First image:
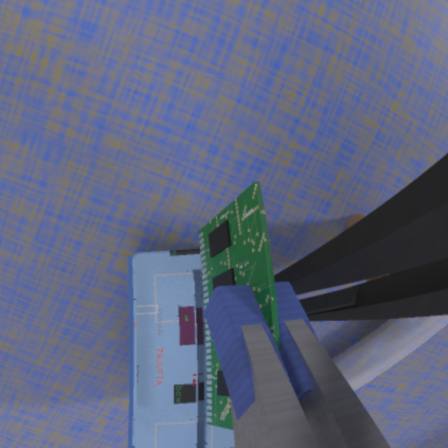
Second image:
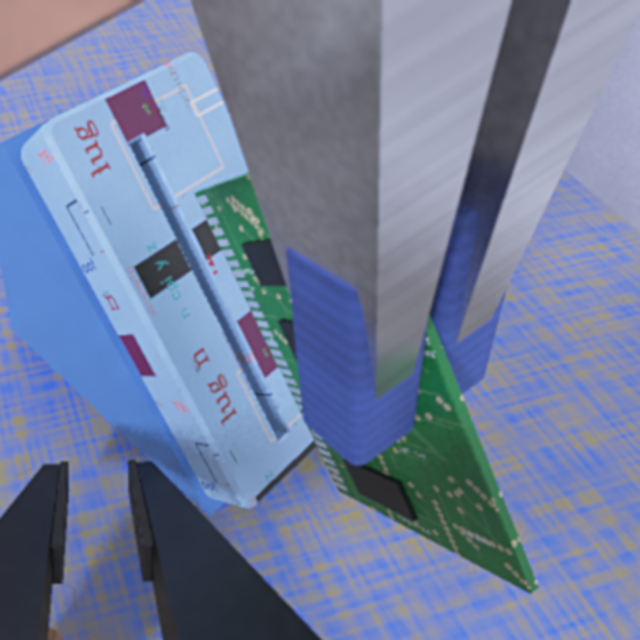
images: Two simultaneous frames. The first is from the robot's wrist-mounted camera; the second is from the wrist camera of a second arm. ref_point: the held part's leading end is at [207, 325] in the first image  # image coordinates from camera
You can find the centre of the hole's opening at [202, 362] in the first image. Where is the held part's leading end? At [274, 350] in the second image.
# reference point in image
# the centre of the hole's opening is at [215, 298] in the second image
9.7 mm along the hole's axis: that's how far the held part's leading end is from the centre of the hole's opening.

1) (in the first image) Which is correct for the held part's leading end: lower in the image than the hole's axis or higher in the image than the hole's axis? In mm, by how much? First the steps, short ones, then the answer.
Leading end at [207, 325], hole at [202, 362]
Gap along the axis ≈ 9.7 mm
Pushed straight in, it lands at [203, 328]
Its miss has a component of 33.8 px up in the image
Scale that way ≈ 2.9 px/mm
Offset = 33.8 / 2.9 = 11.7 mm
Final answer: Higher, 11.7 mm

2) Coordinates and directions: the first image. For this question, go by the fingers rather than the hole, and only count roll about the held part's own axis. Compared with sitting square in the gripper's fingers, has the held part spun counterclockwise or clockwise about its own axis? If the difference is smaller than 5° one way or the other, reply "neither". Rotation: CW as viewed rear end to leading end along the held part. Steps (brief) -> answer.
Across its leading end, its midline runs from [200, 234] to [208, 420]
Square in the fingers, that would run from [199, 234] to [210, 419]
So it's rolled about 1° clockwise
Final answer: neither

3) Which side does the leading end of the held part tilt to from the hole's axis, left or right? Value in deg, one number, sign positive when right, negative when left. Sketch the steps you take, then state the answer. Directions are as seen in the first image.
Leading end at [207, 325]
30 mm back along its center line: [252, 312]
If it were straight, that would be at [223, 314]
The difference has a component of 30.7 px right
At about 3.75 px/mm, that's 30.7 / 3.75 = 8.2 mm
Its rear end leans asin(8.2 / 30) = 16° that way, so its leading end points left
Final answer: -16

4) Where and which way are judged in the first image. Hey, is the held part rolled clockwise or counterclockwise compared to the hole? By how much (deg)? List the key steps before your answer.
Across its leading end, its midline runs from [200, 234] to [208, 420]
Matched to the hole, that would run from [200, 234] to [208, 420]
So it's rolled about 0°
Final answer: 0°

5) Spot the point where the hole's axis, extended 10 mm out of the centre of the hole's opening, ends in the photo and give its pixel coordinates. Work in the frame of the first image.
[206, 362]

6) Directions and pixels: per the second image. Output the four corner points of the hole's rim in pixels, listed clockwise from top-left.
[130, 143], [143, 136], [289, 432], [279, 441]

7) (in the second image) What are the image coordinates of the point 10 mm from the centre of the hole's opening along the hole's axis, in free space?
[251, 292]

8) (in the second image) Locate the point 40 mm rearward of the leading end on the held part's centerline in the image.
[449, 387]

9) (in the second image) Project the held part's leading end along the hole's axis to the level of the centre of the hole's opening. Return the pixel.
[239, 352]
